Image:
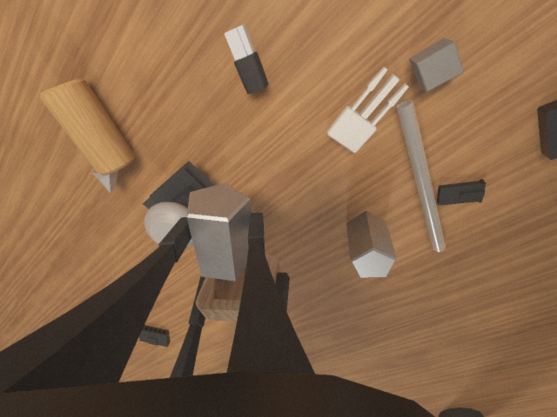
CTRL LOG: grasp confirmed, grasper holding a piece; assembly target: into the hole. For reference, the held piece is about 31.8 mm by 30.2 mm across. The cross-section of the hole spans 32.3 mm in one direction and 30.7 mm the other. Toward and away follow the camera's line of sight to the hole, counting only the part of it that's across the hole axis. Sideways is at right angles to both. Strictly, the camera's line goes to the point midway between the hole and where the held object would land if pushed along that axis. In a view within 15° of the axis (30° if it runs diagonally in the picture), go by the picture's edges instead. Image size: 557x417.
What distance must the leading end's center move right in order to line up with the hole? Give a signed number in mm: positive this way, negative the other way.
0.1
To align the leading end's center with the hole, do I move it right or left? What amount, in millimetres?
0.1 mm right
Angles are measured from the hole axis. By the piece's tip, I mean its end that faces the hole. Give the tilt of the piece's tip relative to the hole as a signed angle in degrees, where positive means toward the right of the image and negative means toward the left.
-13.1°
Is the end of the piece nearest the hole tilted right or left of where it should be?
left
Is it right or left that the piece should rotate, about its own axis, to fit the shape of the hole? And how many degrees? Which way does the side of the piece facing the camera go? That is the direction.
1.6° left
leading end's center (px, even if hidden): (225, 261)
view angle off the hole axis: 40.7°
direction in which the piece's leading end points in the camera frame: [-0.02, 0.78, 0.62]
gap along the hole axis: 18.1 mm
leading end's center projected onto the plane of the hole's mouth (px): (235, 279)
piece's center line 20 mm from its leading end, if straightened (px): (213, 239)
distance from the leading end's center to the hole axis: 0.1 mm
